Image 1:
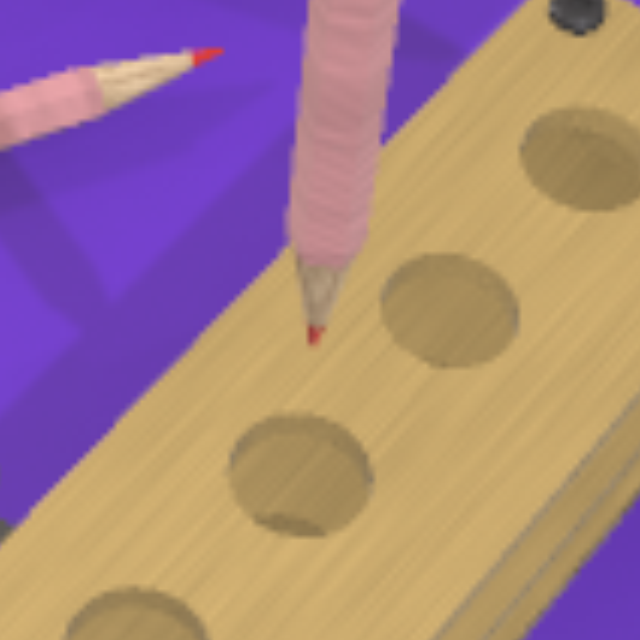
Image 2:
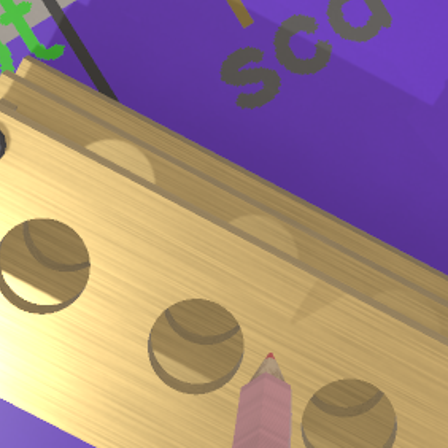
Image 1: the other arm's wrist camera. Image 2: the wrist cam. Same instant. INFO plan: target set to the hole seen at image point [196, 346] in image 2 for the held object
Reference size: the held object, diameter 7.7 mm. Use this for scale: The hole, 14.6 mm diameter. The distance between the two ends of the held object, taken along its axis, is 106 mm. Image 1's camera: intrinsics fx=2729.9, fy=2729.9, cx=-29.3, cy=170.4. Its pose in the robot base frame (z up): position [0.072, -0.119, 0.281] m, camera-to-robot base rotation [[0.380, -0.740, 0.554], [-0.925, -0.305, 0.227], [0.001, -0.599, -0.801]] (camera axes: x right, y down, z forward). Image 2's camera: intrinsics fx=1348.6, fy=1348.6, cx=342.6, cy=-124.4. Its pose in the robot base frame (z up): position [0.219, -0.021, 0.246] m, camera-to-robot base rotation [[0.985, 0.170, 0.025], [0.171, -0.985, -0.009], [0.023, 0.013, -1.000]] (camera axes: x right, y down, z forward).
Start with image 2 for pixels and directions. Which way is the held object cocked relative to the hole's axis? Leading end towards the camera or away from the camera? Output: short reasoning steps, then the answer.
If it were straight, the held object would be seen about 20° from end-on
It's seen about 18° from end-on
Its rear end leans 20 - 18 = 2° towards the camera, so its leading end points away from the camera
=> Away
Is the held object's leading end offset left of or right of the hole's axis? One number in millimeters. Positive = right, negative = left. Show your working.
Leading end at (270, 355), hole at (196, 346)
Gap along the axis ≈ 6.5 mm
Pushed straight in, it lands at (271, 339)
Its miss has a component of 73.8 px right
Scale that way ≈ 6.59 px/mm
Offset = 73.8 / 6.59 = 11.2 mm
=> 11.2
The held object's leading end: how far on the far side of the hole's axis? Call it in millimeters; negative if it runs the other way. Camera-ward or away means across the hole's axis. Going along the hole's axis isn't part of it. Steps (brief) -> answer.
Image 2: leading end at (270, 355), hole at (196, 346)
Image 1: leading end at (313, 343), hole at (300, 474)
Let g be the gap along the axis, d the offset away from image 2's camera, and s the offset to the right in image 2
s ≈ 11.2 mm
In image 2 it looks -1.1 mm out along the axis: 0.35 g + 0.93 d - 0.07 s = -1.1
In image 1 it looks 13.2 mm out along the axis: 0.52 g - 0.12 d + 0.85 s = 13.2
Solving: g = 6.4 mm, d = -2.8 mm
=> -2.8
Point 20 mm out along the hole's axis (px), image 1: (320, 367)
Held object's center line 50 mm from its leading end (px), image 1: (351, 24)
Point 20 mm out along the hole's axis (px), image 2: (183, 399)
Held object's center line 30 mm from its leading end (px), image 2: (263, 435)
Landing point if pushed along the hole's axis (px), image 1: (307, 378)
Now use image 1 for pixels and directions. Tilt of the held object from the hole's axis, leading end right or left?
Right
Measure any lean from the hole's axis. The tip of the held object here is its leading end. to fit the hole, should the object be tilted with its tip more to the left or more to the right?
left
